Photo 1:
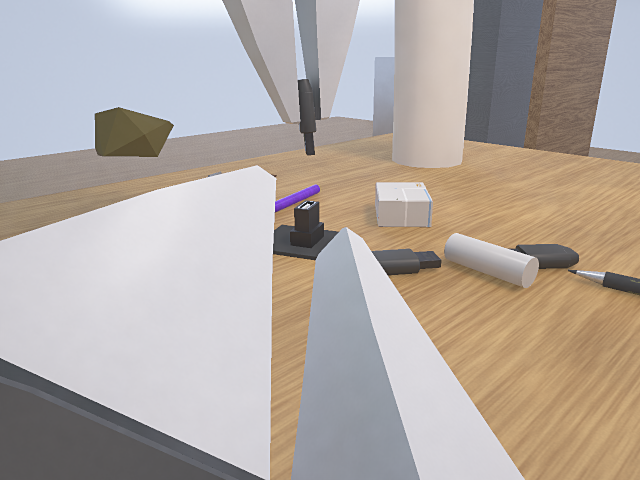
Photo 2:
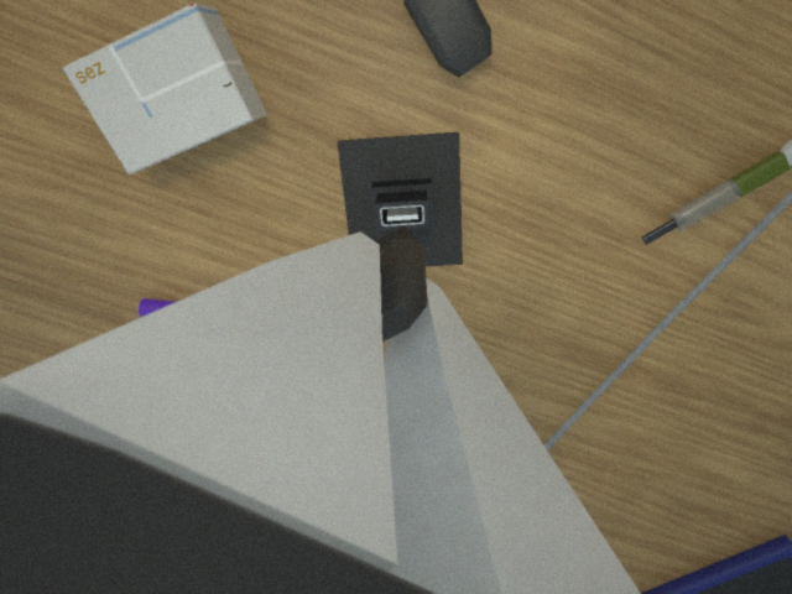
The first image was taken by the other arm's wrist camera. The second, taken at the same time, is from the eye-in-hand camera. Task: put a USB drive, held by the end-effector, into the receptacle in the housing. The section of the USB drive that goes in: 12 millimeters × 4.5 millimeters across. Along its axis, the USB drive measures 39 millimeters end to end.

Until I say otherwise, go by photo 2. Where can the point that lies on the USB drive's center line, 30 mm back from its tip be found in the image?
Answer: (385, 303)
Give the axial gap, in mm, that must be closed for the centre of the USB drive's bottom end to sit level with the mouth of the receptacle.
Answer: 29 mm
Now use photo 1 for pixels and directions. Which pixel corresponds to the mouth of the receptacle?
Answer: (307, 204)
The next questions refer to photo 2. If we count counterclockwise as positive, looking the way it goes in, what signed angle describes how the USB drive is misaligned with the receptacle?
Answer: 27°
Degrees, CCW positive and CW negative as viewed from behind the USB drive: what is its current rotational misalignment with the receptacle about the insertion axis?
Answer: 27°
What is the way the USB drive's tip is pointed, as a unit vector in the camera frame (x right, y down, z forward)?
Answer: [0.00, -0.50, 0.86]
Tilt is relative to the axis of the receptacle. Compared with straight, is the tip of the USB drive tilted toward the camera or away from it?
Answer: The tip is tilted 5° toward the camera.
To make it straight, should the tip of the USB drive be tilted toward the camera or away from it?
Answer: The tip should be tilted 5° away from the camera.
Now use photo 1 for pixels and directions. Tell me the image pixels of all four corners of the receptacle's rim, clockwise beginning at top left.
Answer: (298, 207), (307, 201), (315, 202), (306, 208)
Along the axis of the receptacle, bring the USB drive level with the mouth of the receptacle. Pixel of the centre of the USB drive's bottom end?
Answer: (311, 203)
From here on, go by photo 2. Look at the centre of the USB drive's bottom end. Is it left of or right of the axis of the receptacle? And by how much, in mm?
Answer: Left, 3 mm
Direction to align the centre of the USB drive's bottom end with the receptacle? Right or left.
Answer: Right
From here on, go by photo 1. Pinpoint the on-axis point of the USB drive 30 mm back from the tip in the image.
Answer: (304, 96)
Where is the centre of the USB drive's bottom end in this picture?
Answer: (310, 153)
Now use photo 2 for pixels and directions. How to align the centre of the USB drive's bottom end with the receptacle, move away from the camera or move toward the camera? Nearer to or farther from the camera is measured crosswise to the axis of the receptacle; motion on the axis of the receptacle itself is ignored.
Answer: Away
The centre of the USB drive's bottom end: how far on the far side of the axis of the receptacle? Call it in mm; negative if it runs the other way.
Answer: -1
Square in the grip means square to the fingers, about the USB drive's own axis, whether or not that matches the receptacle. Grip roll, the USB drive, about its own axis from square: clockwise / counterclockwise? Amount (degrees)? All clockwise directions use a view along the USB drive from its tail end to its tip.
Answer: Clockwise, 21 degrees
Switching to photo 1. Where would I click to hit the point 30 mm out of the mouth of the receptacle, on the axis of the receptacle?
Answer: (305, 151)
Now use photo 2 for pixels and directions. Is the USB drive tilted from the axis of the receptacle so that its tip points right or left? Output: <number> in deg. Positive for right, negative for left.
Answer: -1
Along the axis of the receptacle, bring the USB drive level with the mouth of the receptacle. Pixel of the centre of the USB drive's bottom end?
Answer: (393, 212)
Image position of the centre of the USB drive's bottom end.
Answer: (389, 242)
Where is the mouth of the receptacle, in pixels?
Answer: (402, 215)
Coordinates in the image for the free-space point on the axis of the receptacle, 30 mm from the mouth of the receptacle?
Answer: (400, 248)
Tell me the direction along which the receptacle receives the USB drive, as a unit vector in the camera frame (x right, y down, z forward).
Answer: [0.01, -0.42, 0.91]
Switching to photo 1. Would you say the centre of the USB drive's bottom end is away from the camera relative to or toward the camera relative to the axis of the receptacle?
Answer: Away
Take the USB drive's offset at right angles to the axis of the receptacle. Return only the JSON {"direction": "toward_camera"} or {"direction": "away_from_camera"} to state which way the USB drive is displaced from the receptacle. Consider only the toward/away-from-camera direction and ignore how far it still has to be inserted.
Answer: {"direction": "away_from_camera"}
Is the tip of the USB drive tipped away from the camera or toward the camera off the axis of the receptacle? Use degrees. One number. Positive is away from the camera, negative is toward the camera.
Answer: -2
